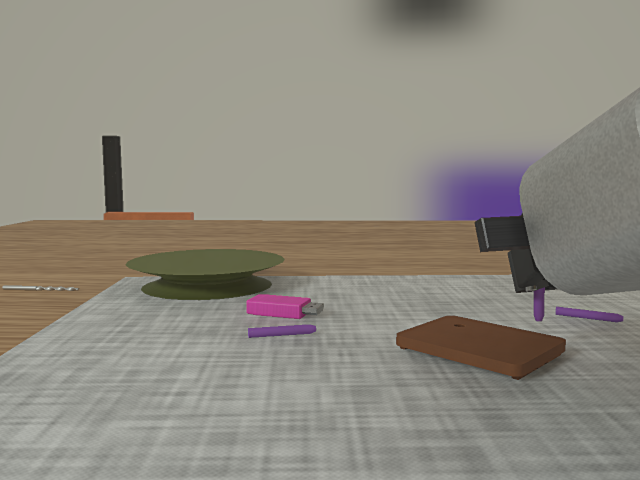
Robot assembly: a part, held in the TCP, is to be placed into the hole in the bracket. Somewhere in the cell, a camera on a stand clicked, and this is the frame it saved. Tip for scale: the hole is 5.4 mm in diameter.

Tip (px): (538, 320)
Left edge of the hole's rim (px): (454, 324)
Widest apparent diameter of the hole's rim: 11 px
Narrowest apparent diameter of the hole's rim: 3 px
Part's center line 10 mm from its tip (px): (539, 300)
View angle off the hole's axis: 75°
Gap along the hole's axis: 6.7 mm
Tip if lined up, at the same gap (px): (460, 312)
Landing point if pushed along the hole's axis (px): (538, 334)
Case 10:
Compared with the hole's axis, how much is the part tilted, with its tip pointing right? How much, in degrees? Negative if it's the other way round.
+2
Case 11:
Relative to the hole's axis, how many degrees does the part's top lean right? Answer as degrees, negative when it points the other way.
-2
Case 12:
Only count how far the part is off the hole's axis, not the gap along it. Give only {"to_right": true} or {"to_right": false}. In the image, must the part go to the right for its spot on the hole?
{"to_right": false}
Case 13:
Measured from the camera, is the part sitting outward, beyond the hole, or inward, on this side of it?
Inward
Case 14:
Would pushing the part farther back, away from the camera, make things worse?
No
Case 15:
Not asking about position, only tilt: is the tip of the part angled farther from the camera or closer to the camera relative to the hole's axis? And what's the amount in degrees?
Closer, 1°
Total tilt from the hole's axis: 2°
